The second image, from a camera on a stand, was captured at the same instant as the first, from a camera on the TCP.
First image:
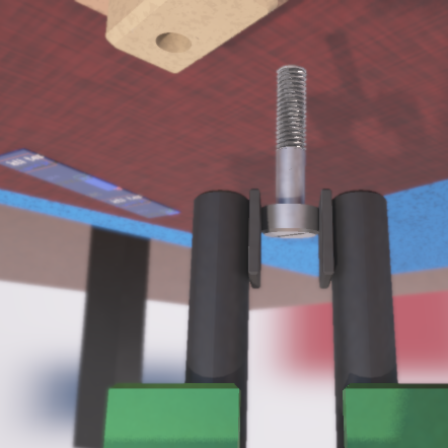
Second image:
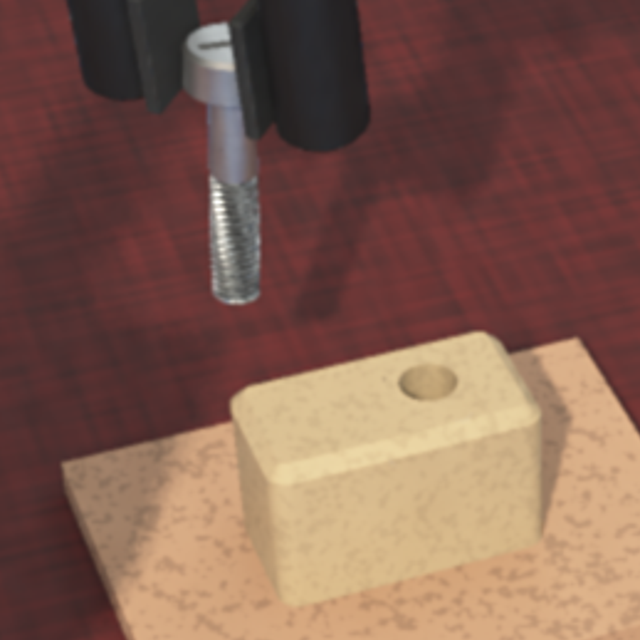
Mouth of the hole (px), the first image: (173, 43)
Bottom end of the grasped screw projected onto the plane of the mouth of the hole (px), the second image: (242, 345)
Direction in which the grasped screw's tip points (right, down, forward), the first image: [0.01, -0.99, 0.11]
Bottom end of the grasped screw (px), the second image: (236, 292)
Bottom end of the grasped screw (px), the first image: (291, 70)

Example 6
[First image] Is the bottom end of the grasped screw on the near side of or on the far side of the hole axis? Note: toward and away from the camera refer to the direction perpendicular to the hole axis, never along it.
Near side

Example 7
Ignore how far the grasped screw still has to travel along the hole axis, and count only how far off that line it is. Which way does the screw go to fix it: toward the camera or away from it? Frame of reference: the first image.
Away from the camera, 5.4 mm.
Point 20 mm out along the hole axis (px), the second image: (421, 249)
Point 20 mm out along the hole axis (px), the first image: (168, 131)

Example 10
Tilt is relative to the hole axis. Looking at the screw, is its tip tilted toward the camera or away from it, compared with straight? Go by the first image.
toward

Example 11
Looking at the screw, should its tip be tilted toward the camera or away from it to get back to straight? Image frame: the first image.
away
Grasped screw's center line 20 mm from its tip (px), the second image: (233, 147)
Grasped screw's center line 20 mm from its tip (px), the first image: (290, 167)
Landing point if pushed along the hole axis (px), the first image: (291, 35)
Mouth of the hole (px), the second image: (428, 382)

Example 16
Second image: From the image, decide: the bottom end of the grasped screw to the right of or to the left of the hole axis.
Left
